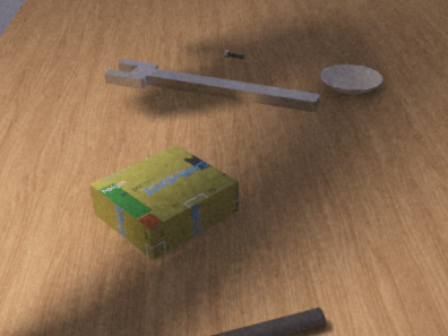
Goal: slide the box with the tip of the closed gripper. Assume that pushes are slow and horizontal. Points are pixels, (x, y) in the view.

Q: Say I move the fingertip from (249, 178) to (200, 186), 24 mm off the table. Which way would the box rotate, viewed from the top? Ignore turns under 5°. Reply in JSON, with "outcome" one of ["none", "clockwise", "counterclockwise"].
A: {"outcome": "none"}
